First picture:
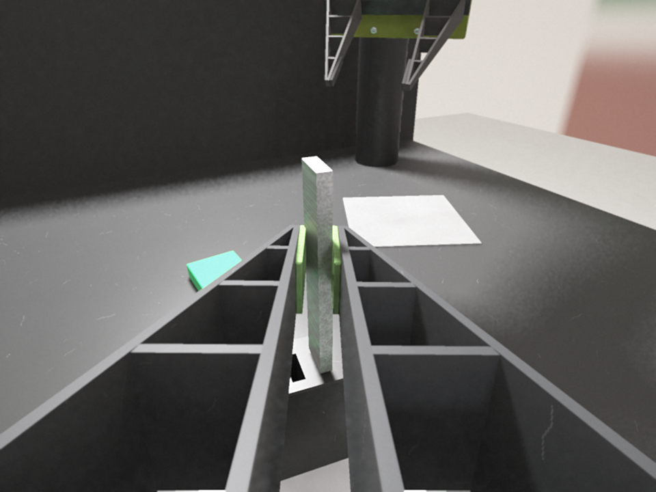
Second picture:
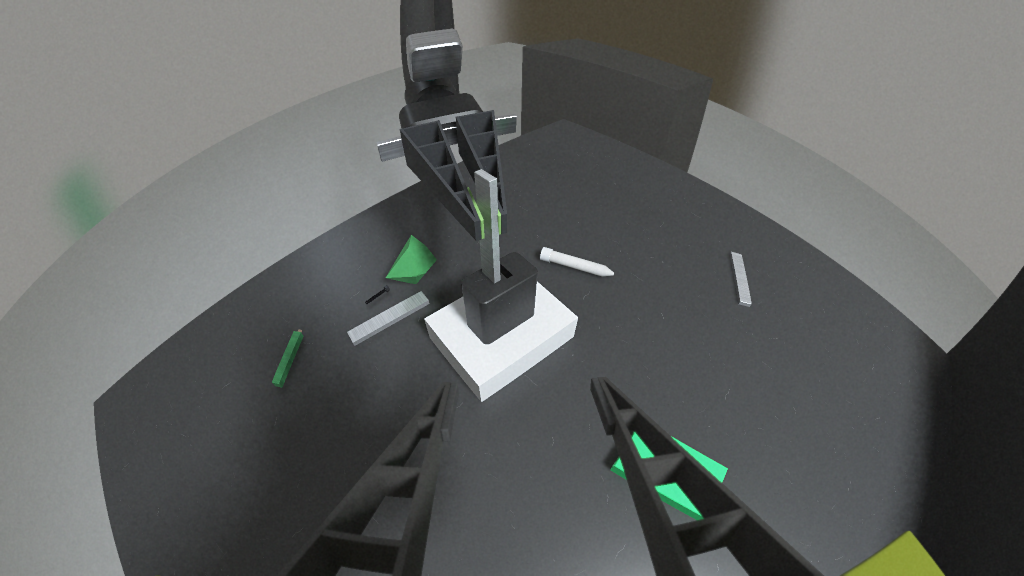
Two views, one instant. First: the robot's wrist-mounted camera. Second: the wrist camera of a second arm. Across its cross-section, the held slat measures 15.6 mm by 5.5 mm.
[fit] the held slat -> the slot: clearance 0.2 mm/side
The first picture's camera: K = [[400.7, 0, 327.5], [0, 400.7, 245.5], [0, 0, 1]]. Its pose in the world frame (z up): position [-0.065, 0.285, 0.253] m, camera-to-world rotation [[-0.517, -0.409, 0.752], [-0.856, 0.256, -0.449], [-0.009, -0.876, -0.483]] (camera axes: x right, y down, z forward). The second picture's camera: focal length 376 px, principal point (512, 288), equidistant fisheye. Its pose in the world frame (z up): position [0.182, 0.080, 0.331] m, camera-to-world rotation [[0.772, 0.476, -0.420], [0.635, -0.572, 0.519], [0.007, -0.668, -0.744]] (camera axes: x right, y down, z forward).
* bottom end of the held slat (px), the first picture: (320, 359)
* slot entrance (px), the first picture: (294, 367)
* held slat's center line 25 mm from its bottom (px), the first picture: (319, 313)
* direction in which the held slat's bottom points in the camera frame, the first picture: [0.00, 0.87, 0.50]
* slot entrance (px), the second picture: (503, 271)
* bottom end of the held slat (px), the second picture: (491, 276)
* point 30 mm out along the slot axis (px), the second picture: (503, 241)
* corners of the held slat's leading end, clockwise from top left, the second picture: (482, 272), (487, 268), (500, 280), (494, 283)
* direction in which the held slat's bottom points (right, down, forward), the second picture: [0.00, 0.68, 0.74]
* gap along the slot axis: 1 mm
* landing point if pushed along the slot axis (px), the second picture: (491, 277)
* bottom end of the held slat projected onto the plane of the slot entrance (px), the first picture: (320, 361)

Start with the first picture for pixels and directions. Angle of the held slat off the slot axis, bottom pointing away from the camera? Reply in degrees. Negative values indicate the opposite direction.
1

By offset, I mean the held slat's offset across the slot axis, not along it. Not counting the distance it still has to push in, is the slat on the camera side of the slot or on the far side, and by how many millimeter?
On the far side, 2 mm.

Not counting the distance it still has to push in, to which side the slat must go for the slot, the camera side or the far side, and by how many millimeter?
To the camera side, 2 mm.

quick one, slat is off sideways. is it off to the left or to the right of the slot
to the right

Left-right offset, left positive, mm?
-11 mm

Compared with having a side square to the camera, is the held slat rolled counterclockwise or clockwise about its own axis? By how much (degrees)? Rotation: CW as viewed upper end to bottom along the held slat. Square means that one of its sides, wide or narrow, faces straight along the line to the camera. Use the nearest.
counterclockwise, 18 deg

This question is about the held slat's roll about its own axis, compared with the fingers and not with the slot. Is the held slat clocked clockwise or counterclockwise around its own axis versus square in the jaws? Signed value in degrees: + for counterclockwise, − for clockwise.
19

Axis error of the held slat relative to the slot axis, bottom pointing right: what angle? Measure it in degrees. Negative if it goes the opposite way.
0
